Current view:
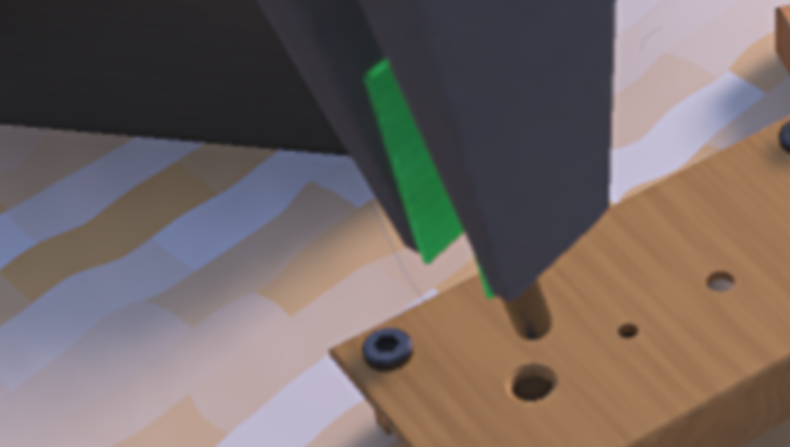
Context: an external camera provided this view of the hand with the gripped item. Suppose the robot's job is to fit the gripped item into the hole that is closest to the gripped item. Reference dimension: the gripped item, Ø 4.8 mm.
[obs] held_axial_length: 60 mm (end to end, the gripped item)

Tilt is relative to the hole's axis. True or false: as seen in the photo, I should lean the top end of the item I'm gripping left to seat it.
False
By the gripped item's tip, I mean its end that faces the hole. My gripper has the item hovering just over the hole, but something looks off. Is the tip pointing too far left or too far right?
Too far right.
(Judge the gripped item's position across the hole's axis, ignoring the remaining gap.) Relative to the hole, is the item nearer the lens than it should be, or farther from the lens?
Farther
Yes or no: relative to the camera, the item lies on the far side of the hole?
Yes
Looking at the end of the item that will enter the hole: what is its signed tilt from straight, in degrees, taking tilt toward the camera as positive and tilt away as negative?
-27°
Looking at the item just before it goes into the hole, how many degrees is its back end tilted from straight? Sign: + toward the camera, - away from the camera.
+27°
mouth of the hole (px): (531, 382)
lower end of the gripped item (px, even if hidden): (533, 322)
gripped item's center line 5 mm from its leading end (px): (528, 311)
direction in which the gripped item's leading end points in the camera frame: [-0.02, 0.29, 0.96]
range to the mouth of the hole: 27.4 cm
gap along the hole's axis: 9.6 mm
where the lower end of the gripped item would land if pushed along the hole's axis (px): (539, 375)
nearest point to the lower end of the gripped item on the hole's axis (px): (525, 329)
